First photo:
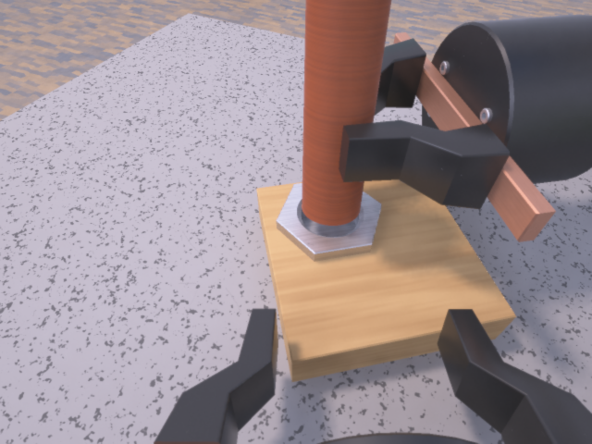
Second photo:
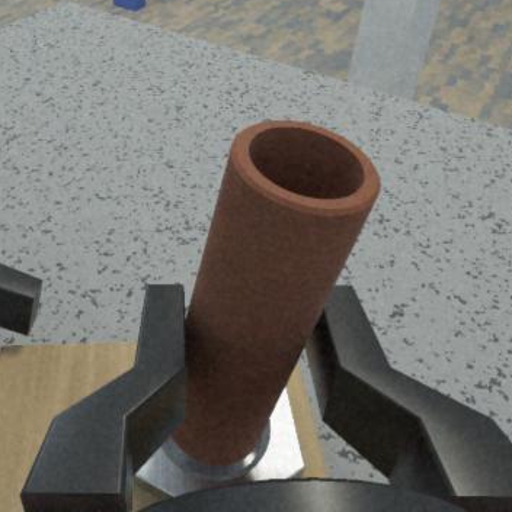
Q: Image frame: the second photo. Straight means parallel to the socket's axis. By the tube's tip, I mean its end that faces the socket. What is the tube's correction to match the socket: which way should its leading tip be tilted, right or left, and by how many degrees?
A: Right, 8 degrees

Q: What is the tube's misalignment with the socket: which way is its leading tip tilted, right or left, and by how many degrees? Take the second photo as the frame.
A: Left, 8 degrees
